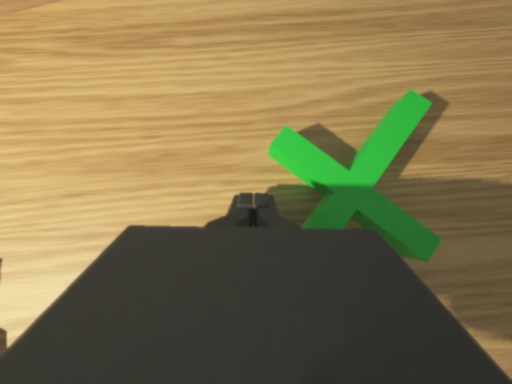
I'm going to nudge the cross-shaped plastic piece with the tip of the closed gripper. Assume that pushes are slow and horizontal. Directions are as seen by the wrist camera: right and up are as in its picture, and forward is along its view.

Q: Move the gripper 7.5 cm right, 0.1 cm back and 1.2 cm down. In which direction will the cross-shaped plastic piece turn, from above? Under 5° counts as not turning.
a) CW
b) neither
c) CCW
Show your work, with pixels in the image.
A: The push goes from [253, 211] to [378, 230].
In the image, it goes mostly right.
The center of mass is at [346, 192].
The push's line passes below the center of mass.
Pushing right, below the center of mass, turns it counterclockwise.
Answer: c

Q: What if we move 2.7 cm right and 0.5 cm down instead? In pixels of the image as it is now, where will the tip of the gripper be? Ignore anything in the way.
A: [297, 219]

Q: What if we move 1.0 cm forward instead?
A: [253, 209]
